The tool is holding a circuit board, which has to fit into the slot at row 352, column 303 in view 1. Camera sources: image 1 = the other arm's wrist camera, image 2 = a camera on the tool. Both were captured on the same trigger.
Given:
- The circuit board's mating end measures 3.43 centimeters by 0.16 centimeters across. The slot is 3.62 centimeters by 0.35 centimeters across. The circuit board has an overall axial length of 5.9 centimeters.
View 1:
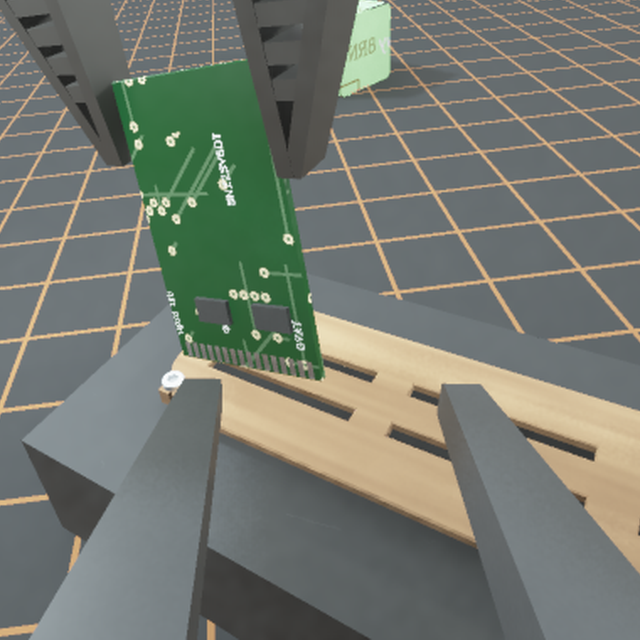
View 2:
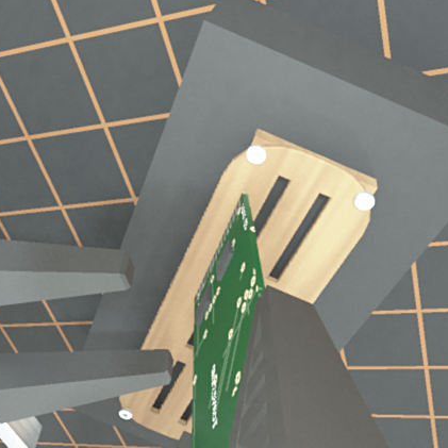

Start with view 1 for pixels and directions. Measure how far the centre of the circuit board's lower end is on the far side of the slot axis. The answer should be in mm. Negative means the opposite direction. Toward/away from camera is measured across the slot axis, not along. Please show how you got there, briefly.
View 1: tip at (249, 366), slot at (303, 352)
View 2: tip at (220, 247), slot at (296, 241)
Let g be the gap along the axis, d the offset away from view 1's camera, and s the offset to the right in view 1
s ≈ -11.9 mm
In view 1 it looks -1.8 mm out along the axis: 0.72 g + 0.69 d + 0.04 s = -1.8
In view 2 it looks -19.4 mm across the axis (right is positive): 0.97 d + 0.25 s = -19.4
Solving: g = 14.4 mm, d = -16.9 mm
Final answer: -16.9
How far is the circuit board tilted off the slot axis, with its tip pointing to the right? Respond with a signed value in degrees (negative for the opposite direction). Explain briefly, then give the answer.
Tip at (249, 366)
50 mm back along its center line: (193, 119)
If it were straight, that would be at (212, 136)
The difference has a component of 22.5 px to the left
At about 6.02 px/mm, that's 22.5 / 6.02 = 3.7 mm
Its back end leans asin(3.7 / 50) = 4° that way, so its tip points to the right
Final answer: 4
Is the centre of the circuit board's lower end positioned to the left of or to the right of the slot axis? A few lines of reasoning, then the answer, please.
Tip at (249, 366), slot at (303, 352)
Gap along the axis ≈ 14.1 mm
Pushed straight in, it lands at (257, 414)
Its miss has a component of 53.2 px to the left
Scale that way ≈ 4.46 px/mm
Offset = 53.2 / 4.46 = 11.9 mm
Final answer: left
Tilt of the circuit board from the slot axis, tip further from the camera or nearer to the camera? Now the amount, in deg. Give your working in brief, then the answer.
If it were straight, the circuit board would be seen about 46° from end-on
It's seen about 61° from end-on
Its back end leans 61 - 46 = 15° further from the camera, so its tip points nearer to the camera
Final answer: nearer, 15 degrees
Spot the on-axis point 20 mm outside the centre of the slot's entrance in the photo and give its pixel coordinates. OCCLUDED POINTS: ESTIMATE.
(297, 284)
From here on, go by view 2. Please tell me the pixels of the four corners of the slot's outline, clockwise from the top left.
(319, 193), (331, 198), (276, 284), (266, 279)
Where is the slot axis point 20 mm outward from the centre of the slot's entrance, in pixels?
(292, 295)
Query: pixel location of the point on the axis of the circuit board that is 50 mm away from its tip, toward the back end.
(230, 421)
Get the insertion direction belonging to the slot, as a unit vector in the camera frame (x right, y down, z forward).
[0.19, -0.48, 0.86]
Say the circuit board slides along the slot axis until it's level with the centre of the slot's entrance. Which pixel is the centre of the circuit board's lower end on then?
(229, 213)
